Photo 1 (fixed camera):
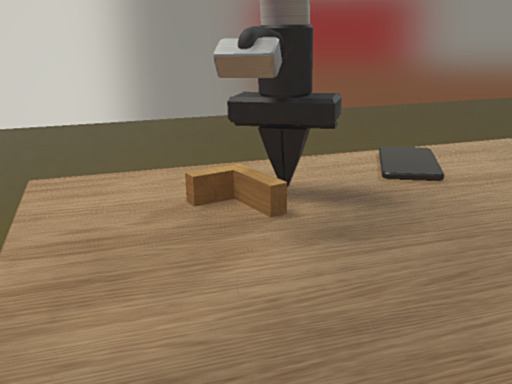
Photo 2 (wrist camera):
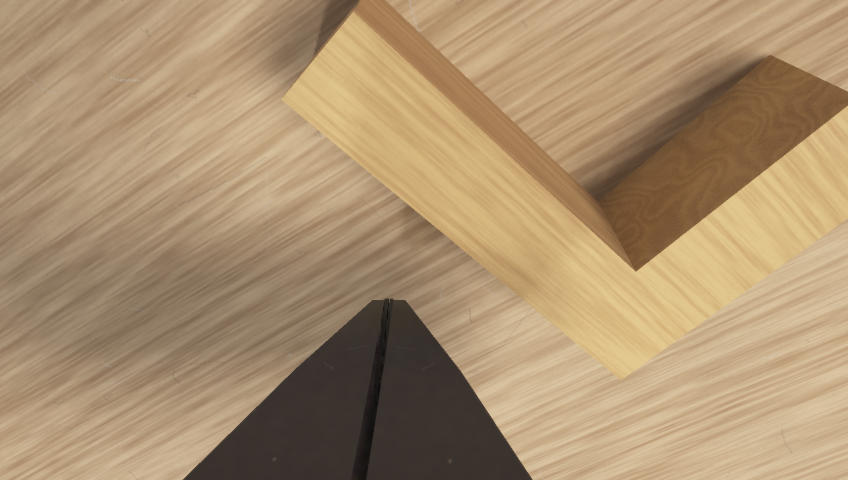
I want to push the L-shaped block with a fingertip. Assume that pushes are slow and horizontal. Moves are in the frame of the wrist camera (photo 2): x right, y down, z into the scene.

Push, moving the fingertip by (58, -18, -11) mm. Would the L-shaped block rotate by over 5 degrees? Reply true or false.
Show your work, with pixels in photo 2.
The push goes from (389, 310) to (646, 235).
In photo 2, it goes mostly right.
The center of mass is at (579, 188). Projected to the push's height, it's at (573, 176).
The push's line passes below the center of mass.
Pushing right, below the center of mass, turns it counterclockwise.
Answer: true

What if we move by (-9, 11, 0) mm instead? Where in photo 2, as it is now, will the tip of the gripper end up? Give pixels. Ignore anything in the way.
(354, 354)
